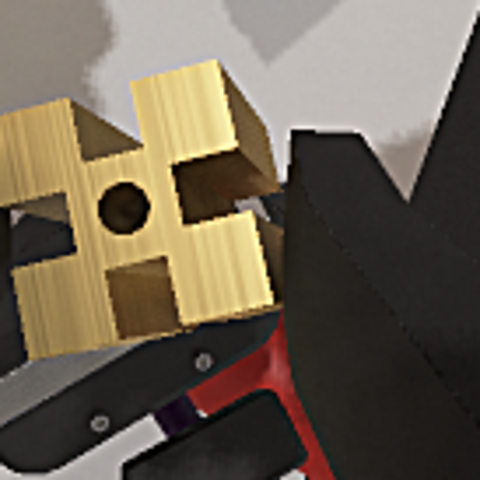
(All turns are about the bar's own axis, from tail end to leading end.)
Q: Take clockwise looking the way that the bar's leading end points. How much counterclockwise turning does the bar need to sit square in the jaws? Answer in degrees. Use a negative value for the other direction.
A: -15.2
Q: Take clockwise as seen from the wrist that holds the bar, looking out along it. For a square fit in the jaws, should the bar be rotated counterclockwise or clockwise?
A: Clockwise
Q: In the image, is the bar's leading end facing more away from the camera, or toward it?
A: Away
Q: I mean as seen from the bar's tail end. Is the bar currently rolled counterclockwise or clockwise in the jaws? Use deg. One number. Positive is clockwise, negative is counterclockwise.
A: -15.2
